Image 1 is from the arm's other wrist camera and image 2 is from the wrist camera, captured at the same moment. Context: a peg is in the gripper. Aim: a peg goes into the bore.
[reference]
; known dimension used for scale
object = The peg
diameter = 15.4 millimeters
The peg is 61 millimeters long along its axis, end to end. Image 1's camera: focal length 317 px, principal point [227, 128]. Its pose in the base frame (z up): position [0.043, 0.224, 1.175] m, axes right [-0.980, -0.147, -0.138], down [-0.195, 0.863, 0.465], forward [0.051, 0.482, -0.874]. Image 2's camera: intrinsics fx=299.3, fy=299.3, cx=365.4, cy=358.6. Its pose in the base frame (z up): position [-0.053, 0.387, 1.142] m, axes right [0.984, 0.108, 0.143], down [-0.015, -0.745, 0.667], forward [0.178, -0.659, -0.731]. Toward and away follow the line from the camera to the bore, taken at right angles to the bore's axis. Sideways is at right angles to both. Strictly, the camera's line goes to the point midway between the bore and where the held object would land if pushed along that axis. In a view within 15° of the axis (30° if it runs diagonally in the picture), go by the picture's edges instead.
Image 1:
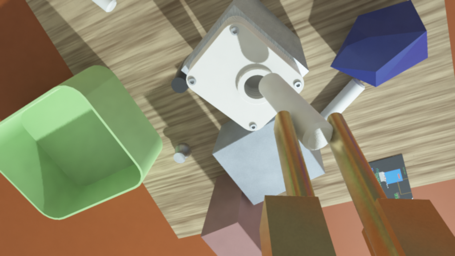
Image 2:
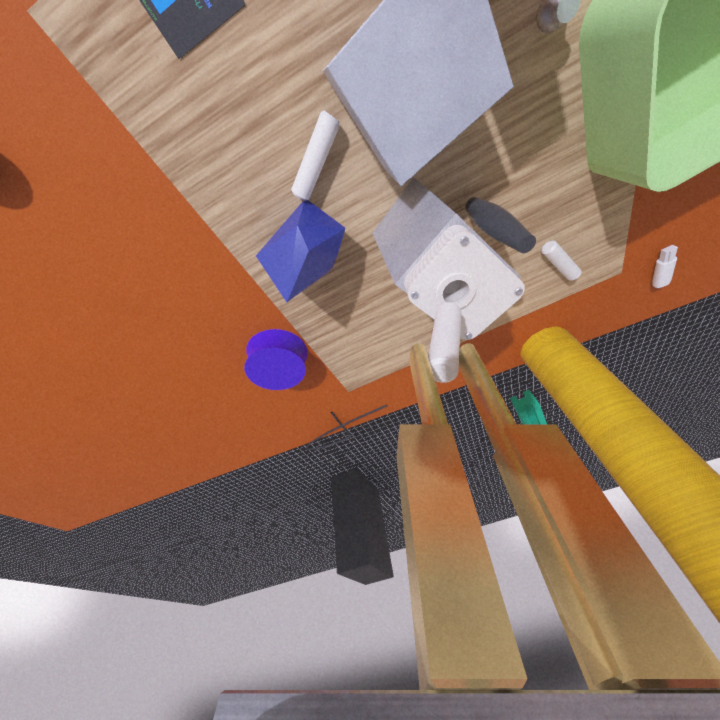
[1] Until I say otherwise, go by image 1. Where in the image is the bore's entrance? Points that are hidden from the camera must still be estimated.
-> [257, 87]

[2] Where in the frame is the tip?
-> [269, 83]

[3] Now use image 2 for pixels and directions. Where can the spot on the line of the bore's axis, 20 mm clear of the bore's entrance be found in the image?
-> [465, 307]

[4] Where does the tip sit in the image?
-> [448, 312]

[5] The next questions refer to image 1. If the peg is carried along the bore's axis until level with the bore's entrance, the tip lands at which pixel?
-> [268, 76]

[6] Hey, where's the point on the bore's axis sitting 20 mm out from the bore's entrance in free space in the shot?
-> [258, 102]

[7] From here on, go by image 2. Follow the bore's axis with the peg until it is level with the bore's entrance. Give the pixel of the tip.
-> [444, 304]

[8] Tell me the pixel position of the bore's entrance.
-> [456, 292]

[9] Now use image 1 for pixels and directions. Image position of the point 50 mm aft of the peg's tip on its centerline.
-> [308, 126]

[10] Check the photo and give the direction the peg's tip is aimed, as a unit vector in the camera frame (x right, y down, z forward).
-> [-0.27, -0.52, 0.81]

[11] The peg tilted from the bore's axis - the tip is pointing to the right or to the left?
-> left

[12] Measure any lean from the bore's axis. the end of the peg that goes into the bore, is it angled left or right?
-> left

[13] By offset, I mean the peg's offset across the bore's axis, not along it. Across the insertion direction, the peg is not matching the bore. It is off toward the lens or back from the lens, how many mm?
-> Toward the lens, 6.5 mm.

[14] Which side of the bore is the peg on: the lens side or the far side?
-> the lens side

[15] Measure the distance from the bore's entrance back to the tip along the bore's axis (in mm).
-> 11.0 mm

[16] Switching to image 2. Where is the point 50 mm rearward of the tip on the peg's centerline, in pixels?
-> [443, 359]
